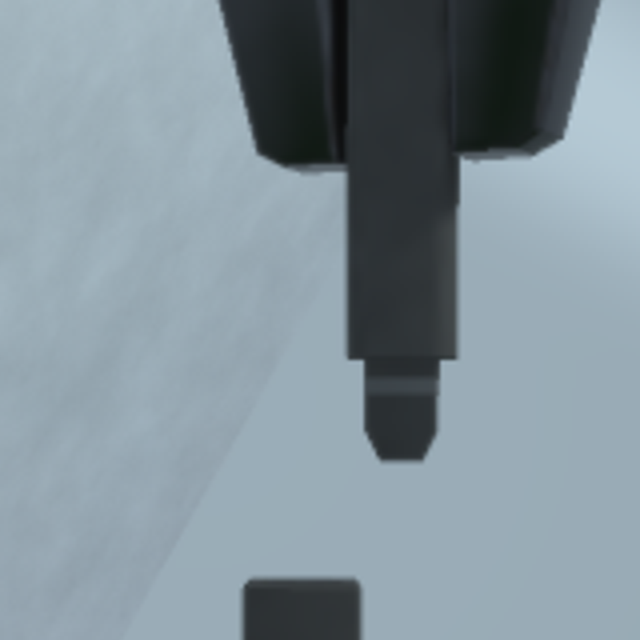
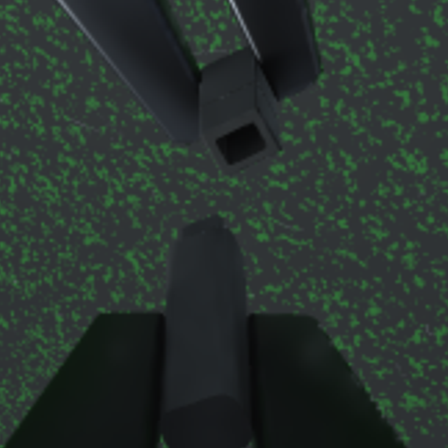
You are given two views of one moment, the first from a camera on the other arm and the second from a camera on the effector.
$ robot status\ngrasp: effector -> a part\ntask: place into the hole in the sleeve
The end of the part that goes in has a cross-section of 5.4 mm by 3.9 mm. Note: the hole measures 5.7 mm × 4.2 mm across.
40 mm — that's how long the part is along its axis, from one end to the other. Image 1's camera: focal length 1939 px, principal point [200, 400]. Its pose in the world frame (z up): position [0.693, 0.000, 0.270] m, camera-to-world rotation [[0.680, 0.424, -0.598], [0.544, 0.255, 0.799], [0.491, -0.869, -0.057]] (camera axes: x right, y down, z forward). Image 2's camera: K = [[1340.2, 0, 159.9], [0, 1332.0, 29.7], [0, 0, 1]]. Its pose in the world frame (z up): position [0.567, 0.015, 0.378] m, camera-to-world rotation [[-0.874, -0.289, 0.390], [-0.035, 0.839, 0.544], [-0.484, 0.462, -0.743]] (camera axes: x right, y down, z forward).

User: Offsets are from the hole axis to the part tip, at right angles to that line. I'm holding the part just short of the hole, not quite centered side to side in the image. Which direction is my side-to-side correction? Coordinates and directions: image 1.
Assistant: Leftward.

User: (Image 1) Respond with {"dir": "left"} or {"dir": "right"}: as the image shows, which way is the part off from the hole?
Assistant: {"dir": "right"}

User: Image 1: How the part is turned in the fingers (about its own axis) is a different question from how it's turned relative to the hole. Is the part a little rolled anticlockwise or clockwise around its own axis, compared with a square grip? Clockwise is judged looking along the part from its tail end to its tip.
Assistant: Anticlockwise

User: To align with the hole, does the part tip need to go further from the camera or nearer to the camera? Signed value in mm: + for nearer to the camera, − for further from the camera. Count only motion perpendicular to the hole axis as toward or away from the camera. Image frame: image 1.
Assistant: 4.4

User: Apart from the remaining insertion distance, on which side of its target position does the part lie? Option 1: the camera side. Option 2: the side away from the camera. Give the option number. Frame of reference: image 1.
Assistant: 2

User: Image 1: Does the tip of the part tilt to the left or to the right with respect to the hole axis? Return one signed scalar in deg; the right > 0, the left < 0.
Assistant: 0.0

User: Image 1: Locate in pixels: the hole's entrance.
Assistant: [302, 580]

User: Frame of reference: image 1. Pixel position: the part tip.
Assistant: [401, 461]

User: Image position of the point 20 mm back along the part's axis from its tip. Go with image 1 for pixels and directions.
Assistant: [403, 192]

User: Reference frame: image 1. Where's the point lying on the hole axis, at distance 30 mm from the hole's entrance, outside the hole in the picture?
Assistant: [306, 164]

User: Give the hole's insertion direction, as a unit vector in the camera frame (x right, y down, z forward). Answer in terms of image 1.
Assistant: [-0.01, 1.00, -0.03]

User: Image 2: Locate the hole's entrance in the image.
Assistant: [241, 144]

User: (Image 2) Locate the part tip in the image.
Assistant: [206, 226]

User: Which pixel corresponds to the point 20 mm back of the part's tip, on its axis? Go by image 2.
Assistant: [206, 314]

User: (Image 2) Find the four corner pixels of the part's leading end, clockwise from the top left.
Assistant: [190, 222], [214, 214], [221, 229], [198, 237]

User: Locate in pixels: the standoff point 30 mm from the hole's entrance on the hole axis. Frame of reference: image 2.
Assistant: [247, 263]

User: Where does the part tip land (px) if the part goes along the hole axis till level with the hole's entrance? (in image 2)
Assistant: [206, 194]

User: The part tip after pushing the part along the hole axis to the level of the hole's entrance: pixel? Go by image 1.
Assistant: [400, 578]

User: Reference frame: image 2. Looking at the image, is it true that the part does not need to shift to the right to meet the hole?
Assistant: No

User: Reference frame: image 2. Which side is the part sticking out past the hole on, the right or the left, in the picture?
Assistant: left
